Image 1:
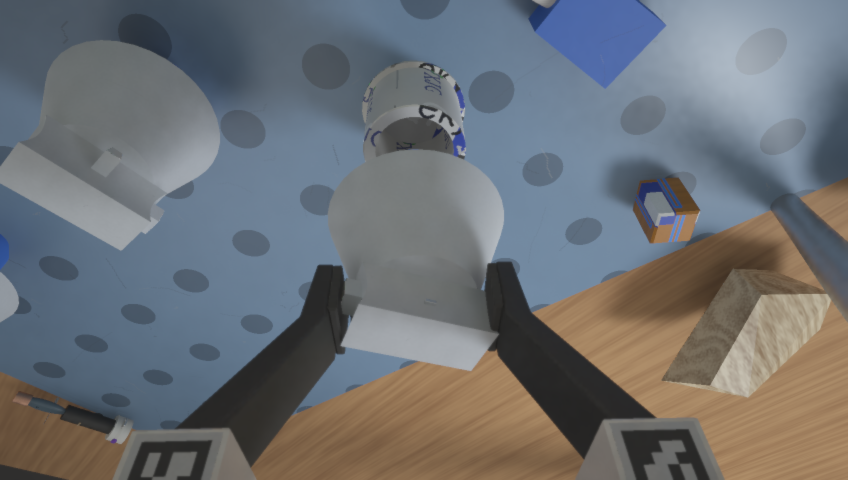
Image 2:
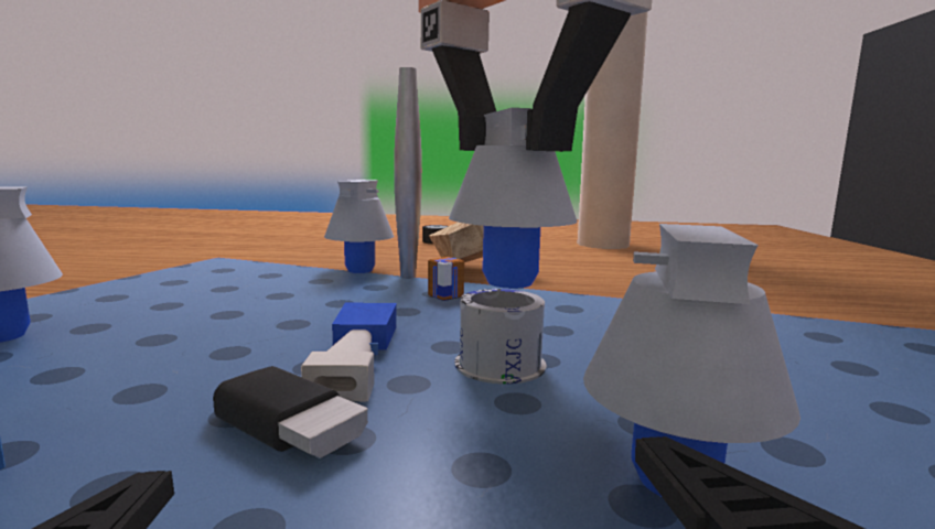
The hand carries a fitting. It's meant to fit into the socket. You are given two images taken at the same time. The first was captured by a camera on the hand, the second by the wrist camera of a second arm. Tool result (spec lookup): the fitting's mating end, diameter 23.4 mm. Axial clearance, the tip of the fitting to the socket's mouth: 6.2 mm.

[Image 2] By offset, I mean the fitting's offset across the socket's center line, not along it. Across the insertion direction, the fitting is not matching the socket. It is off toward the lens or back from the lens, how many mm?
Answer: Back from the lens, 2.5 mm.
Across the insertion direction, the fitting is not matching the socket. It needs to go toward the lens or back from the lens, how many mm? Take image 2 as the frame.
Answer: Toward the lens, 2.5 mm.
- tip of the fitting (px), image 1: [414, 172]
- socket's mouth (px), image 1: [414, 152]
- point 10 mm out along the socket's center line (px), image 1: [415, 169]
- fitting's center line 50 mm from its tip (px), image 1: [417, 281]
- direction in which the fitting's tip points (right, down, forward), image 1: [-0.03, -0.68, 0.74]
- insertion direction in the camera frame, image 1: [-0.03, -0.68, 0.74]
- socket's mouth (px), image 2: [502, 299]
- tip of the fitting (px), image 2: [510, 283]
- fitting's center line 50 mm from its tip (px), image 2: [514, 161]
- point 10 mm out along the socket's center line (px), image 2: [503, 275]
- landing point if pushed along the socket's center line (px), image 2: [509, 297]
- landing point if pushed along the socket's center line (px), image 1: [414, 161]
